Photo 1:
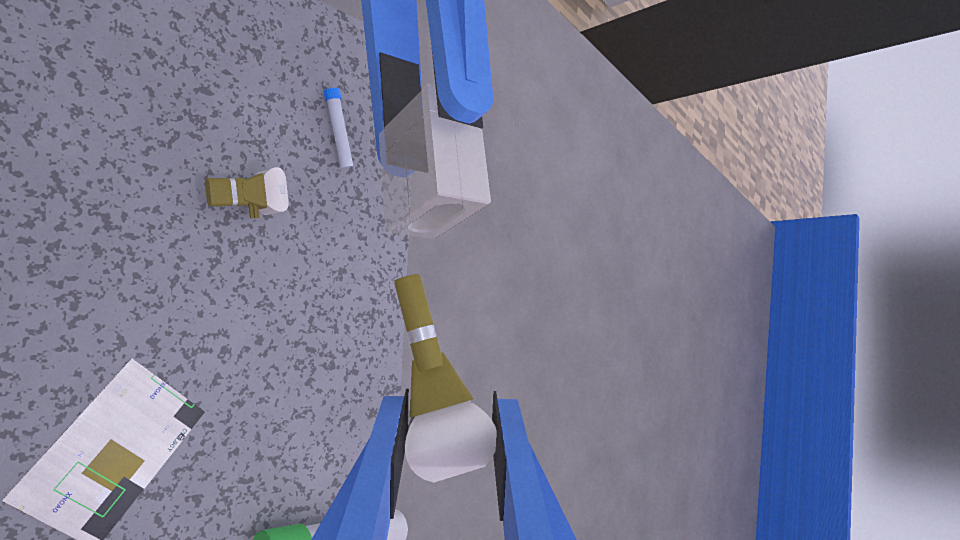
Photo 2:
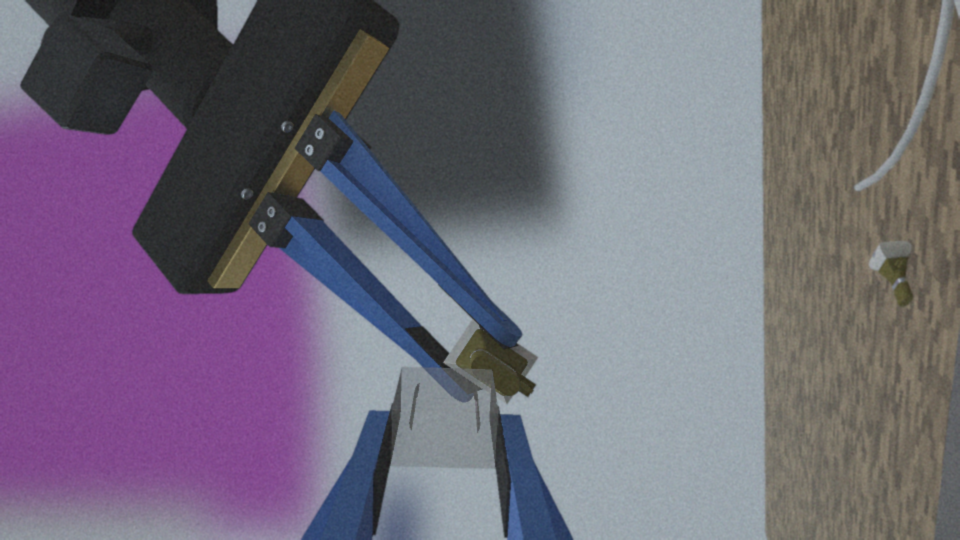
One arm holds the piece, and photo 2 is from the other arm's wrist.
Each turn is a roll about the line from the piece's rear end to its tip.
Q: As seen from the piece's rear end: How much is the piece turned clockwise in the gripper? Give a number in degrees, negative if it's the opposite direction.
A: +3.4
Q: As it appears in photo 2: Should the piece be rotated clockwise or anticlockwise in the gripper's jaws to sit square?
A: clockwise
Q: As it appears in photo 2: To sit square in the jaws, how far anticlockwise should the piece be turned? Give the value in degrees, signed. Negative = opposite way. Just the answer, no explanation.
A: -3.4
